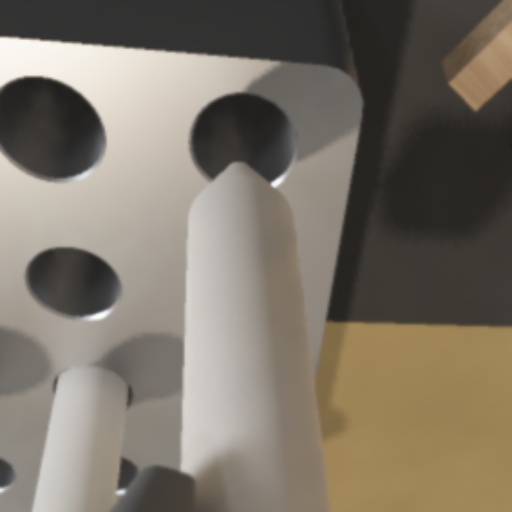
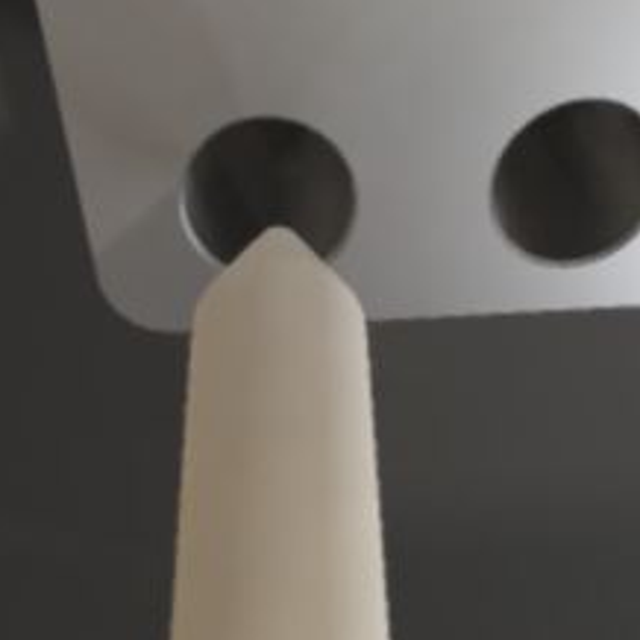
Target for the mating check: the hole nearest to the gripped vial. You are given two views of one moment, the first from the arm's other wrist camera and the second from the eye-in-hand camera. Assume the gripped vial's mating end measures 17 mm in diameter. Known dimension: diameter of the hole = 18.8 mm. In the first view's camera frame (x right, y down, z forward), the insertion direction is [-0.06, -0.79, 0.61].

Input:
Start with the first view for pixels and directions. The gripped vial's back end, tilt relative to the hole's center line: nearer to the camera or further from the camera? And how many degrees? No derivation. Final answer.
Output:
nearer, 1°

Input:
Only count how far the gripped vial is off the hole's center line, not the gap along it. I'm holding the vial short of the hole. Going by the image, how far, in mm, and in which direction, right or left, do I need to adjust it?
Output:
1 mm, right

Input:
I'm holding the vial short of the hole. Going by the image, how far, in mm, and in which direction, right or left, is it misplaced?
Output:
1 mm, left

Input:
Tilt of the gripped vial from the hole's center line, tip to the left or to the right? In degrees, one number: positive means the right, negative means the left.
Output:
-1
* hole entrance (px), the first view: [244, 146]
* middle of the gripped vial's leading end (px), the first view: [238, 173]
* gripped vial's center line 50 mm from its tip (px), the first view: [249, 377]
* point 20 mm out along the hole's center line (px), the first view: [245, 211]
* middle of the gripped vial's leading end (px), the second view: [279, 245]
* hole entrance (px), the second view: [269, 205]
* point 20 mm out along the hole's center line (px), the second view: [272, 310]
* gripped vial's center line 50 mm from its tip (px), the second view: [280, 594]
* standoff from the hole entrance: 9 mm
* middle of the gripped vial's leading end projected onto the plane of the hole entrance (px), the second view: [277, 202]
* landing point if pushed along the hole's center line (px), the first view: [238, 146]
